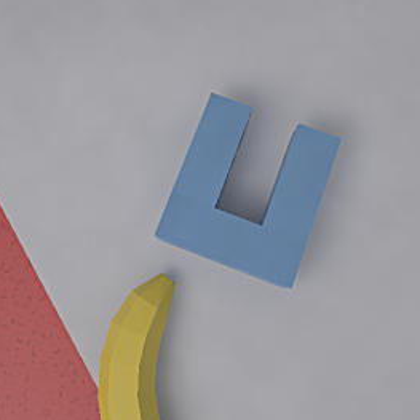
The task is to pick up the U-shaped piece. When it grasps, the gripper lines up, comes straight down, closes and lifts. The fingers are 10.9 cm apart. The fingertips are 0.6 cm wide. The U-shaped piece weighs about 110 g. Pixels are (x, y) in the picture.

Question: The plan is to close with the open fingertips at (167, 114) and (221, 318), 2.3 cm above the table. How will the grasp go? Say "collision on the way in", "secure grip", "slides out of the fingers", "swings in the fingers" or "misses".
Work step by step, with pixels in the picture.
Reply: Way in: clear.
The fingers overlap it by 0.5 cm from their tips.
They meet a corner or a slope.
That's too steep for friction to hold.
Answer: slides out of the fingers
